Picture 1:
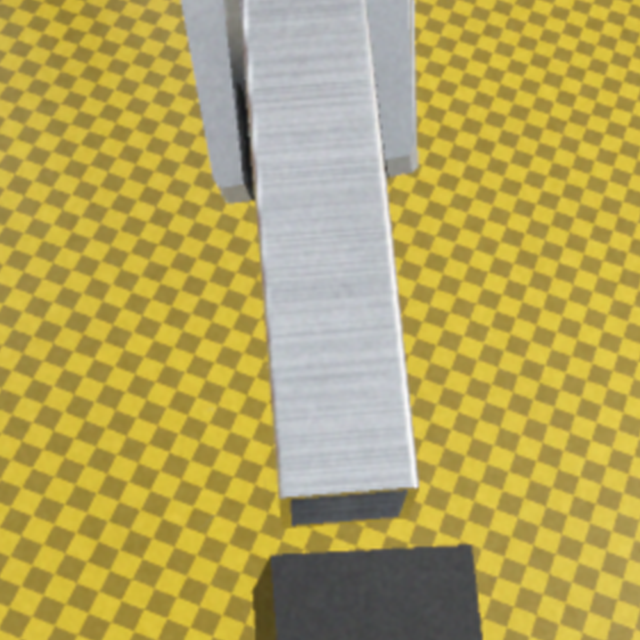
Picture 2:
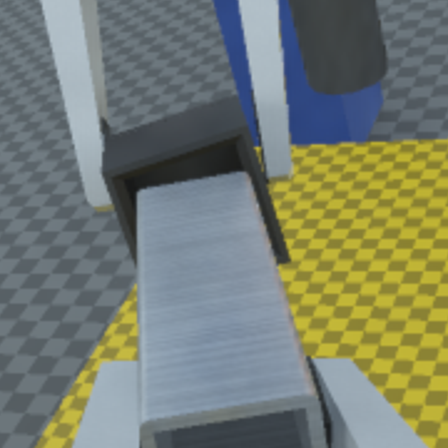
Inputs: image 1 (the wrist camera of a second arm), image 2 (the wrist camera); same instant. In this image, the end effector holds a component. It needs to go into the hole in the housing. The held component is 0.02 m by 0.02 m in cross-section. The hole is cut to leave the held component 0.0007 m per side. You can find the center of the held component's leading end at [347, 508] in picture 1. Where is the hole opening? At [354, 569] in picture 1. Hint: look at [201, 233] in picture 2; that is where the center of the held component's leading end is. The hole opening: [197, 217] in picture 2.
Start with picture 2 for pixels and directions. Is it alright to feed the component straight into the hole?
Not yet. Roll the component 8 degrees counterclockwise, as seen from its rear end. Then guide it straight in.

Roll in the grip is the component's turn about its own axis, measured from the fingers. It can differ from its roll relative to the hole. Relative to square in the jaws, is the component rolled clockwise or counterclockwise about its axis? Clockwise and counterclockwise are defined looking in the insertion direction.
counterclockwise
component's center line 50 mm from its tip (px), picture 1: [318, 203]
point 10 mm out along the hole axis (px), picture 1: [347, 503]
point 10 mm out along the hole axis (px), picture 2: [200, 236]
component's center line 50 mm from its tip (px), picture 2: [221, 361]
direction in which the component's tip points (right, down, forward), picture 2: [0.01, -0.33, 0.95]
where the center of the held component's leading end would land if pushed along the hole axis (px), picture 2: [198, 216]
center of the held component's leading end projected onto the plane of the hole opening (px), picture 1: [352, 568]

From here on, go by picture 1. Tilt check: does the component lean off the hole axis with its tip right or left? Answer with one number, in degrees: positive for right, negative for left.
0

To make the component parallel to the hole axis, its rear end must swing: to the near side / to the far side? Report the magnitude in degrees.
0 degrees

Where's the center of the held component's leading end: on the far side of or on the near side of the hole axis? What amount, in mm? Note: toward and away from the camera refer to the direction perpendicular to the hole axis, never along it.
0 mm
